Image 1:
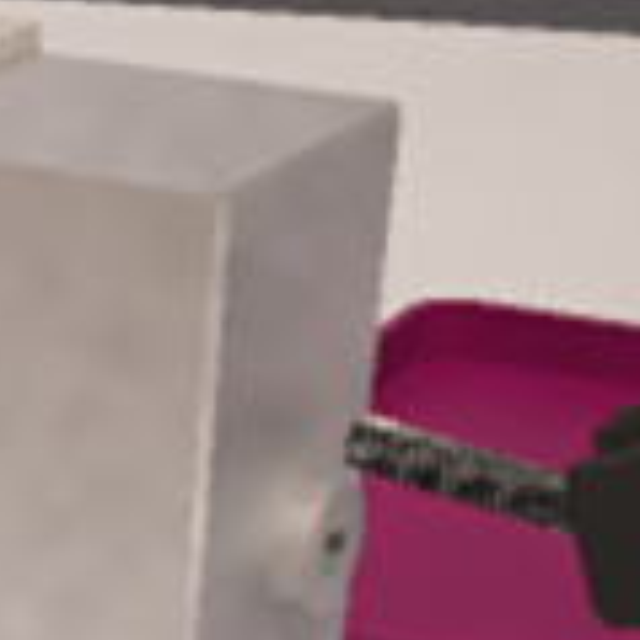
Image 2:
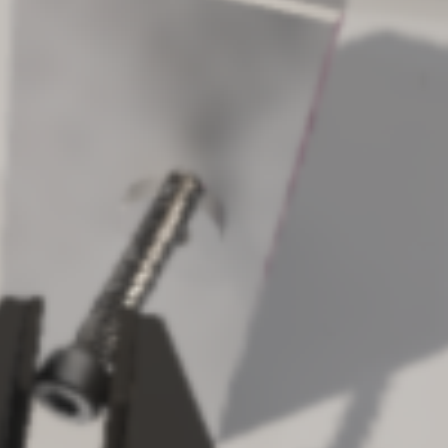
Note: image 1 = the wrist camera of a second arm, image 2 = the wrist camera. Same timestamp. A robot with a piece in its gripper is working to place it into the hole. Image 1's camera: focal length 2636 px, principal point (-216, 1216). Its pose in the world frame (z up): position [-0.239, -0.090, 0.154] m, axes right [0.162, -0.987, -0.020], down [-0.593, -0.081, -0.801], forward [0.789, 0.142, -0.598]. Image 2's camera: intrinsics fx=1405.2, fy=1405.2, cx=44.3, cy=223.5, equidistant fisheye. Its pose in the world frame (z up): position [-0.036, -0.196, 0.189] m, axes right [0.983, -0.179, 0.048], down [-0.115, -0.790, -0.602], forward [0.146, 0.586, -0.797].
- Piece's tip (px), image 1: (355, 440)
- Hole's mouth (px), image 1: (333, 550)
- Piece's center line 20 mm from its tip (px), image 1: (542, 497)
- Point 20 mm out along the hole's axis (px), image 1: (535, 595)
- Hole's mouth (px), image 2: (169, 232)
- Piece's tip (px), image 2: (187, 183)
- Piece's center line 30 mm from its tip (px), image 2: (73, 386)
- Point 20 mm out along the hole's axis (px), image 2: (132, 369)
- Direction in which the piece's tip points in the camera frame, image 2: [0.44, -0.71, 0.55]
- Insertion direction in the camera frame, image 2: [0.26, -0.76, 0.59]
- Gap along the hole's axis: 0.6 mm
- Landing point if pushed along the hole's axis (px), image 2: (188, 179)
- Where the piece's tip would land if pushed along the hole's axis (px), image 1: (349, 439)
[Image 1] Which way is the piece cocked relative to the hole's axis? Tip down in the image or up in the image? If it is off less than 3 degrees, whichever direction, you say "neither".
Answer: Up
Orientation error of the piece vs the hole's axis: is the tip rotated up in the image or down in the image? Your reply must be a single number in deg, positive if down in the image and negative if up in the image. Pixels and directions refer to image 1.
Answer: -5
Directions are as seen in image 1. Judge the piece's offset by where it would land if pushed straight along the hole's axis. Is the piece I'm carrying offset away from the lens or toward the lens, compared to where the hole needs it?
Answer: It's offset toward the lens.
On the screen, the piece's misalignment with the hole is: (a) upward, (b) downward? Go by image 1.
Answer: (a) upward
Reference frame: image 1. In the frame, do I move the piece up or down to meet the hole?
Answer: down
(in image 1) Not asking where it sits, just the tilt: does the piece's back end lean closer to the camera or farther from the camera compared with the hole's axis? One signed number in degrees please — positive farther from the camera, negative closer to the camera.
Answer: -10
